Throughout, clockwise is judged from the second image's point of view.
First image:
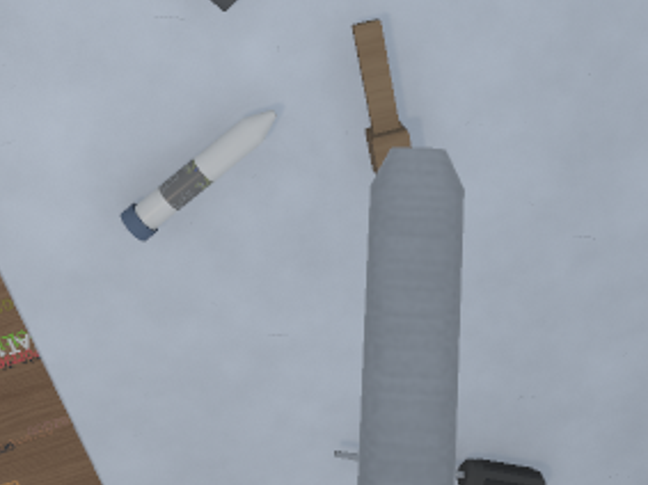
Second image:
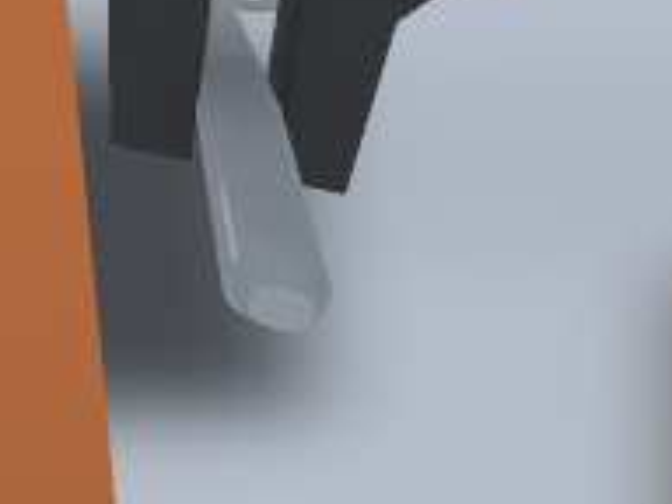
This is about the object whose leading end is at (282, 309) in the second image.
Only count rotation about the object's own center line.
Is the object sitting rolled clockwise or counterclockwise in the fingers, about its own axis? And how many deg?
clockwise, 4.9°
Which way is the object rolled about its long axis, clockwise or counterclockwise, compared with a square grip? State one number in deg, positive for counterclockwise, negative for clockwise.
-4.9
